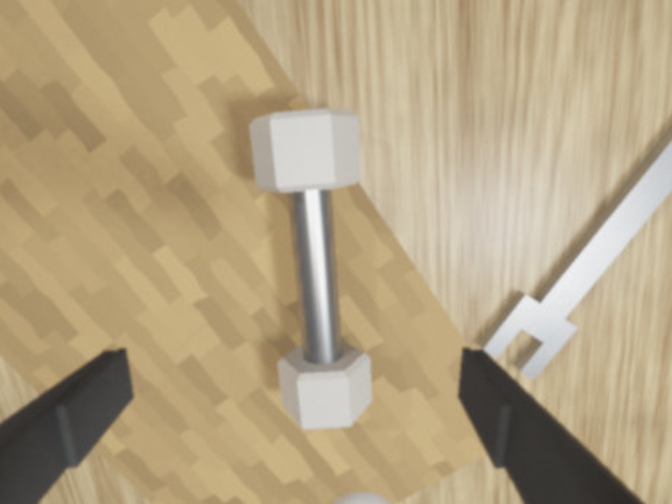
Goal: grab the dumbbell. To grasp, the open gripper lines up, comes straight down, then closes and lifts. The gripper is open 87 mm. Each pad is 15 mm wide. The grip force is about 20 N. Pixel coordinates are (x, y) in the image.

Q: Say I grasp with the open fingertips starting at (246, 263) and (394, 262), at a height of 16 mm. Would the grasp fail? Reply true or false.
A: false
